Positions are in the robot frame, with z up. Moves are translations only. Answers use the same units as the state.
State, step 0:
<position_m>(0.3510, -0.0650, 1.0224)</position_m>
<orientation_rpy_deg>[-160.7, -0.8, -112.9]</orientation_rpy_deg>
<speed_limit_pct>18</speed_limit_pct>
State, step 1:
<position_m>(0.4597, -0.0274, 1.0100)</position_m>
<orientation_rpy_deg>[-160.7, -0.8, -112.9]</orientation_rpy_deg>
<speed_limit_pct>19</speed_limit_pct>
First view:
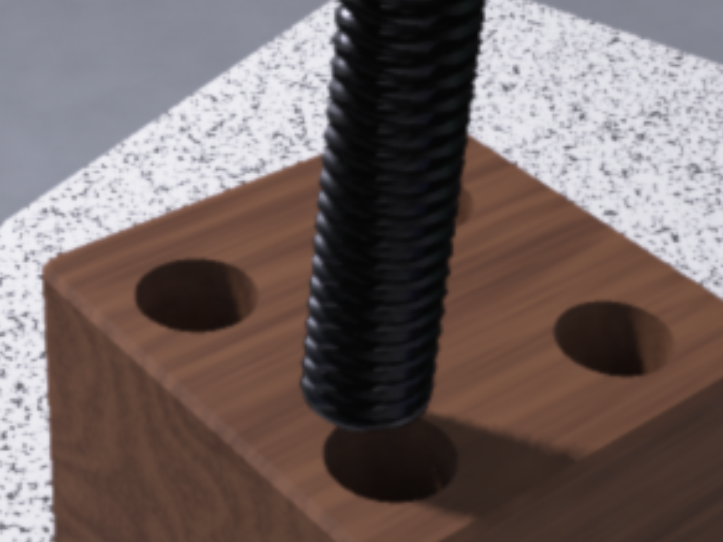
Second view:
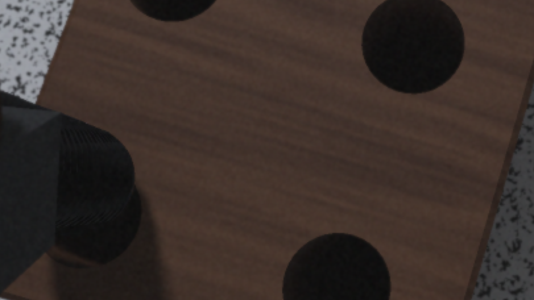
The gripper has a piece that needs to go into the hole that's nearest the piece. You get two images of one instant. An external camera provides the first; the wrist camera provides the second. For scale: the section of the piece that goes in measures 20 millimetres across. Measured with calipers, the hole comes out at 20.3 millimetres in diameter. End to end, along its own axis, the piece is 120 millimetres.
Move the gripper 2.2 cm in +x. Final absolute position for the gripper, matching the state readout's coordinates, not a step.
(0.4817, -0.0274, 1.0100)
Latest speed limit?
19%
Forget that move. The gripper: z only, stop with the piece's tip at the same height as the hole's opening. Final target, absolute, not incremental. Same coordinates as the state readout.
(0.4597, -0.0274, 1.0016)
